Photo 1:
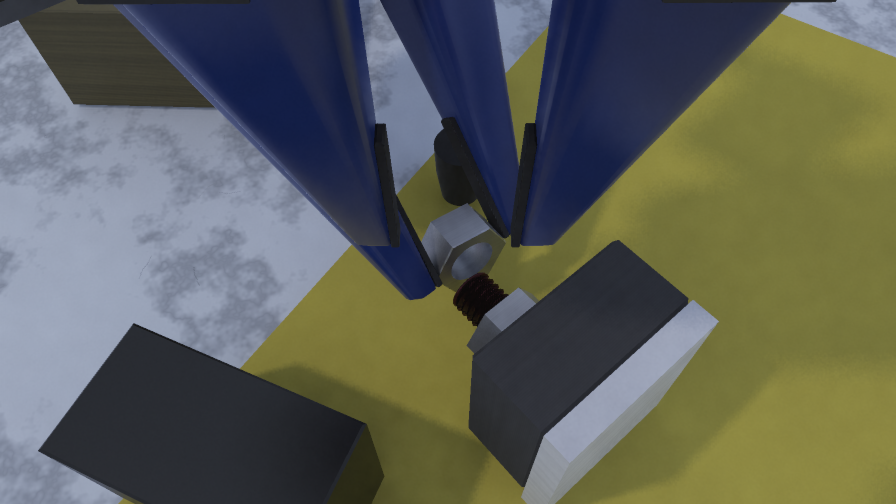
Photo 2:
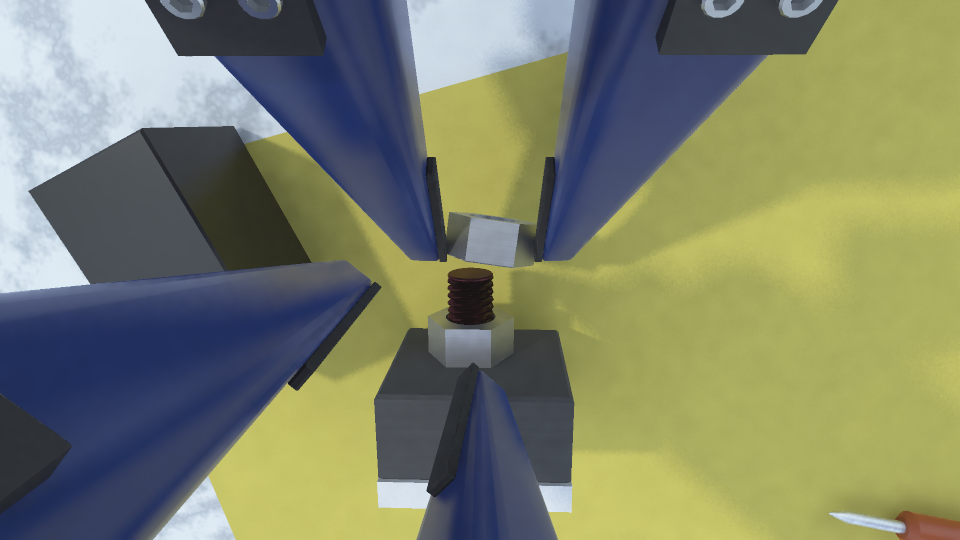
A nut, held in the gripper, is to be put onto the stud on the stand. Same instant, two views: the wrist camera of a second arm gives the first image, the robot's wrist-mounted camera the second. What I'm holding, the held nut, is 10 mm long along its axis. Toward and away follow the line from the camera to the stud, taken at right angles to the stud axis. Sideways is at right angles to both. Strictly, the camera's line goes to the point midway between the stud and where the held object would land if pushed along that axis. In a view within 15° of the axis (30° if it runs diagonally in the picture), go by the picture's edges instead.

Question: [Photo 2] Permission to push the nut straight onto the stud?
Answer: No. Tilt the nut's back end 8.0° left and 5.8° to the near side, pivoting on its leading end. Move the nut 4.6 mm left and 3.2 mm to the far side. Then slide it straight on.
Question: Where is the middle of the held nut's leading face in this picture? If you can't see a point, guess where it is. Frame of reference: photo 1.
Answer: [472, 261]
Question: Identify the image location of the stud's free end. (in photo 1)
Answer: [468, 288]
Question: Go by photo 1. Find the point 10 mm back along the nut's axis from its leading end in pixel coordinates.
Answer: [451, 236]
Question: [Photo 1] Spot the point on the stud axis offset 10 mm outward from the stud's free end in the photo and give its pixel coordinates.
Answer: [443, 263]
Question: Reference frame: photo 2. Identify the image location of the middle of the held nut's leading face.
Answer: [488, 259]
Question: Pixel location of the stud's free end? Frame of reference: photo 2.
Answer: [470, 273]
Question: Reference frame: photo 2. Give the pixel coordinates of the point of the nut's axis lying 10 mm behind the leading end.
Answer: [494, 219]
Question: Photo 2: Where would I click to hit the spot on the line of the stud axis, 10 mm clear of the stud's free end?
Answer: [469, 233]
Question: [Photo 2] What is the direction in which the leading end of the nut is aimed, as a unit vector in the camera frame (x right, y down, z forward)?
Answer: [-0.14, 0.98, 0.15]
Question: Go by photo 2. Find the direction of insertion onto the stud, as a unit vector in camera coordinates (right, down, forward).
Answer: [0.00, 0.97, 0.25]
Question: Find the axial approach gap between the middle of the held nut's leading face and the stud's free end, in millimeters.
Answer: 4.2 mm
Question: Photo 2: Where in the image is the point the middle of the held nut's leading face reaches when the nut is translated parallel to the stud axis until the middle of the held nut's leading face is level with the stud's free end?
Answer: [488, 276]
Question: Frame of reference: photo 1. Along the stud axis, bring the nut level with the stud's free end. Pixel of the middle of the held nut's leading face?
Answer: [483, 272]
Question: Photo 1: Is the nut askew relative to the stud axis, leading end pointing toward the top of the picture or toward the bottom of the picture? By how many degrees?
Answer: down, 4.8°
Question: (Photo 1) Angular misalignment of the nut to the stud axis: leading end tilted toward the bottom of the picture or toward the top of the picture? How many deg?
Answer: down, 4.8°
